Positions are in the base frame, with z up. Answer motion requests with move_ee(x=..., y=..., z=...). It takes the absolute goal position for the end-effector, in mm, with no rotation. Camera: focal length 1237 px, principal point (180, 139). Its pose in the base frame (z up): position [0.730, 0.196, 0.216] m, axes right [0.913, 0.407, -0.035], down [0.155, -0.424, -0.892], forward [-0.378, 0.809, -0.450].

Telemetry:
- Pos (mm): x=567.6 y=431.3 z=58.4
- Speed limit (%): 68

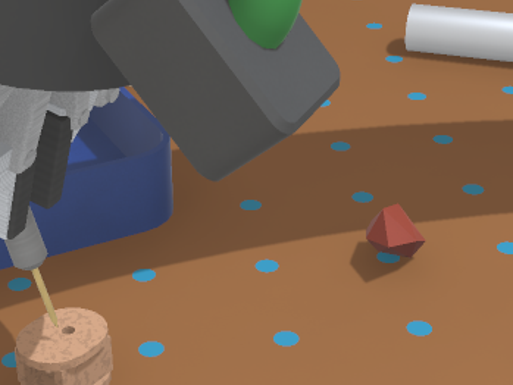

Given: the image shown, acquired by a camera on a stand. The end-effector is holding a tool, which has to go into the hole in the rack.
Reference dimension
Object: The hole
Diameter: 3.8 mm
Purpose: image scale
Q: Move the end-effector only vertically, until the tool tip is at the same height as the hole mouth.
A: move_ee(x=567.6, y=431.3, z=54.5)
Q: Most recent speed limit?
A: 68%
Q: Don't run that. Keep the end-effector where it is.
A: move_ee(x=567.6, y=431.3, z=58.4)
